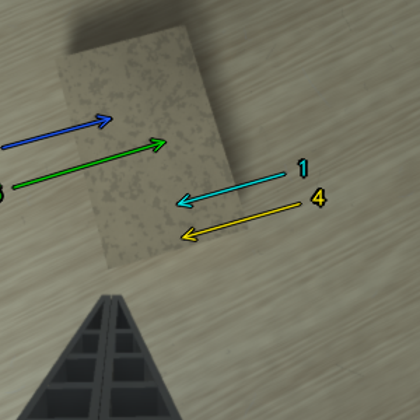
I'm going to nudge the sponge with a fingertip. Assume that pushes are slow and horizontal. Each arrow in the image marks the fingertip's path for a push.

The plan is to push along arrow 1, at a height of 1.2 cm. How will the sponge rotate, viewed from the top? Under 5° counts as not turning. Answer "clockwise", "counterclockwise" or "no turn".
clockwise
